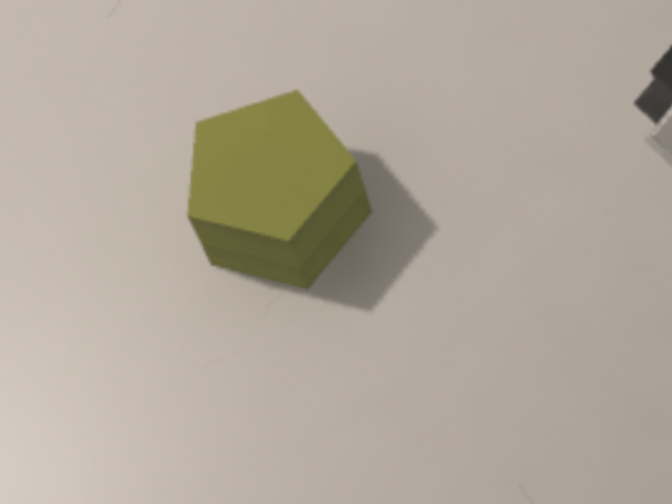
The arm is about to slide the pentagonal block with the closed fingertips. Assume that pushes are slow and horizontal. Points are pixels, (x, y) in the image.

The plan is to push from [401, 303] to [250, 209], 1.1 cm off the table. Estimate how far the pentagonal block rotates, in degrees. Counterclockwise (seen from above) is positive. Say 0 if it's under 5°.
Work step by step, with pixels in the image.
In the image, it goes mostly left.
The center of mass is at [275, 190]. Projected to the push's height, it's at [278, 199].
The push's line passes below the center of mass.
Pushing left, below the center of mass, turns it clockwise.
Answer: -25
